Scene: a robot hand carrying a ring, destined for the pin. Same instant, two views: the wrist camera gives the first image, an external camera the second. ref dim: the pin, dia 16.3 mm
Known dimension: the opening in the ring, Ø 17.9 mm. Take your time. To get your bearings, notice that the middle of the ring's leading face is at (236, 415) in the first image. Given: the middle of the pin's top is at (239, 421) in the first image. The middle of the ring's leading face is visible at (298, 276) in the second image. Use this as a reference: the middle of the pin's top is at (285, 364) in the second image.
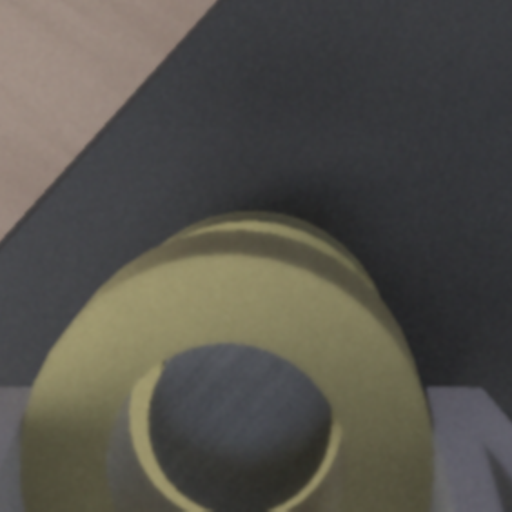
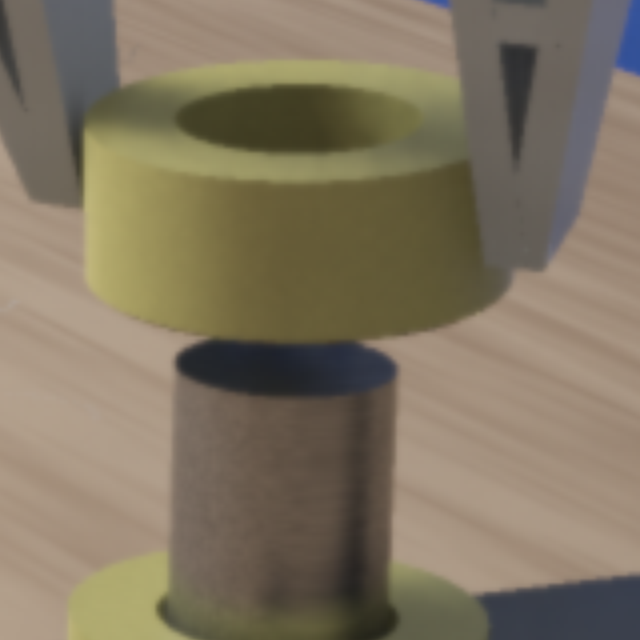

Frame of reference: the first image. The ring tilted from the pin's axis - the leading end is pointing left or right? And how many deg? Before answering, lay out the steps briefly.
Leading end at (236, 415)
10 mm back along its center line: (228, 454)
If it were straight, that would be at (230, 447)
The difference has a component of 1.9 px left
At about 13.19 px/mm, that's 1.9 / 13.19 = 0.1 mm
Its tail end leans asin(0.1 / 10) = 1° that way, so its leading end points right
=> 1° right

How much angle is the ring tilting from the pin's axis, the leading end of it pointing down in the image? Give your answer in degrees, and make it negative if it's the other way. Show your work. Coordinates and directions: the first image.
Leading end at (236, 415)
10 mm back along its center line: (228, 454)
If it were straight, that would be at (230, 447)
The difference has a component of 6.8 px down in the image
At about 13.5 px/mm, that's 6.8 / 13.5 = 0.5 mm
Its tail end leans asin(0.5 / 10) = 3° that way, so its leading end points up in the image
=> -3

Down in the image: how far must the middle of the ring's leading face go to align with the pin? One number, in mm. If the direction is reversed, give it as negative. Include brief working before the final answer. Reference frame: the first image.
Leading end at (236, 415), pin at (239, 421)
Gap along the axis ≈ 6.2 mm
Pushed straight on, it lands at (239, 397)
Its miss has a component of 23.5 px up in the image
Scale that way ≈ 11.59 px/mm
Offset = 23.5 / 11.59 = 2.0 mm
=> +2.0
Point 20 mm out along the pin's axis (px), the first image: (227, 490)
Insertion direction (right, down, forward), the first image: [0.00, 0.07, 1.00]
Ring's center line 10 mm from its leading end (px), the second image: (298, 144)
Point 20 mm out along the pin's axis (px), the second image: (295, 98)
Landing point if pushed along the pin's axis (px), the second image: (295, 357)
